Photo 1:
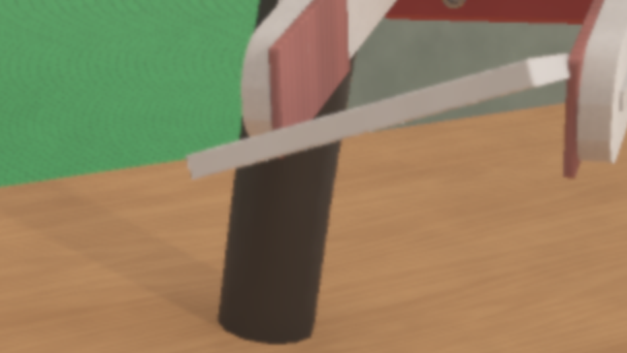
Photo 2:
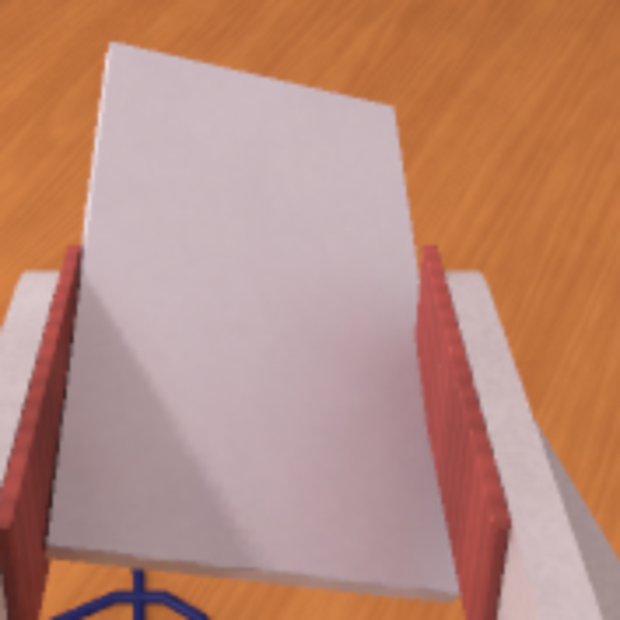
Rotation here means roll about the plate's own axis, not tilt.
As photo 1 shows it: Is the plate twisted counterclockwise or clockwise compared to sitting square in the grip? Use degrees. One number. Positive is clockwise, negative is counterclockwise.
-18.8
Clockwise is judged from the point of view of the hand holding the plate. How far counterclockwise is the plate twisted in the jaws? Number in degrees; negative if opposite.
-18.8
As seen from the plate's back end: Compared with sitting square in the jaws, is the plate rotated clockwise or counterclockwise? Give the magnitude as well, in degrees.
Clockwise, 18.8 deg
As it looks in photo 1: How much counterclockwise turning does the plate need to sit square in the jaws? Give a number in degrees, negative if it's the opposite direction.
-18.8
